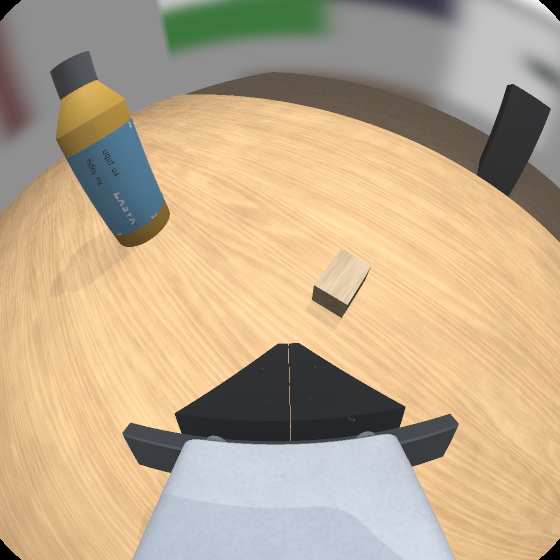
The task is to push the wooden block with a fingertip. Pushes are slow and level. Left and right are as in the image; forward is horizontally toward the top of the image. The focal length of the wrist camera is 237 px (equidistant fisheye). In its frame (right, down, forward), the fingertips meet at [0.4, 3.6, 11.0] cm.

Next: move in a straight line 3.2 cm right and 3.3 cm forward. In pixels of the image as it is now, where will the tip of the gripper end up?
[345, 293]

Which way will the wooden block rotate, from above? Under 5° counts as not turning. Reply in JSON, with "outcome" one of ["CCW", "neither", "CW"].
{"outcome": "CCW"}

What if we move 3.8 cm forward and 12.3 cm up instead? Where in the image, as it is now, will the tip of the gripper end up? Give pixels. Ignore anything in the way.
[276, 4]
